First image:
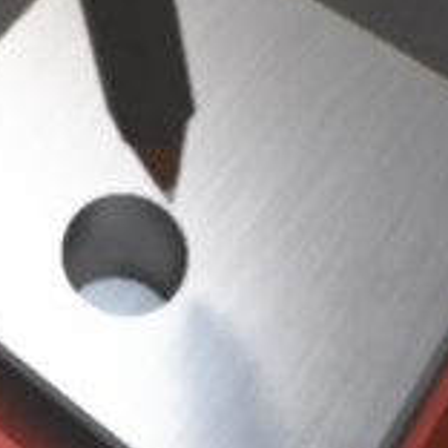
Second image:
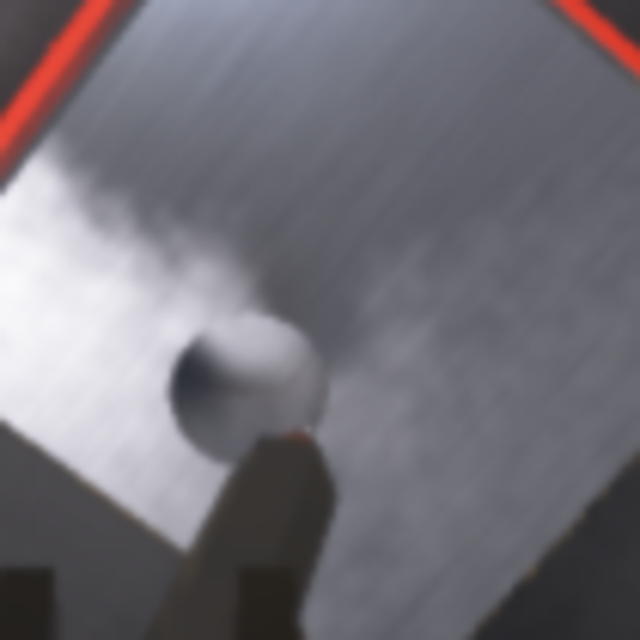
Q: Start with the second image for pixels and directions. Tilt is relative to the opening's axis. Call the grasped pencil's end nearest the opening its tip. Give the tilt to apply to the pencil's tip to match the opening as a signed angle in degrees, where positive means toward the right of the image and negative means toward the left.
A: -9°

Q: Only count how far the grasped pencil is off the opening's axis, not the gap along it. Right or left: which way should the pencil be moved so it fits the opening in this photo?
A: left

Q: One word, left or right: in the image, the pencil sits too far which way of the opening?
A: right

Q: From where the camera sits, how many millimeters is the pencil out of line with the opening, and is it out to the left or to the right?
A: 5.0 mm, to the right

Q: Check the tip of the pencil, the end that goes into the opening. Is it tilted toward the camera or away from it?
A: Away from it

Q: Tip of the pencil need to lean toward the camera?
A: Yes

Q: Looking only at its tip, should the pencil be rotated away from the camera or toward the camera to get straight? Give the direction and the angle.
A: Toward the camera, 5°
